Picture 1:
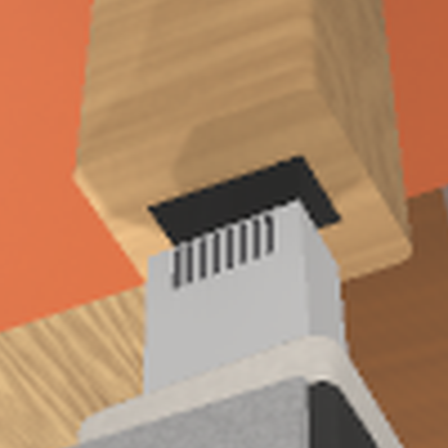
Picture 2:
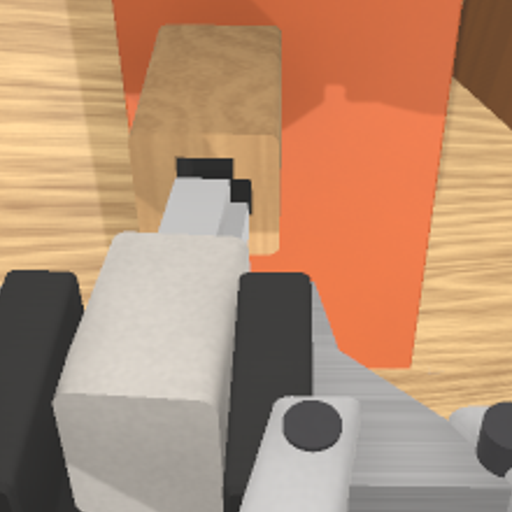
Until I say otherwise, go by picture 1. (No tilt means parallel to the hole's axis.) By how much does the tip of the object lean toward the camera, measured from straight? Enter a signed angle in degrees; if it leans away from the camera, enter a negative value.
-4°
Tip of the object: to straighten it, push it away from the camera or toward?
Toward
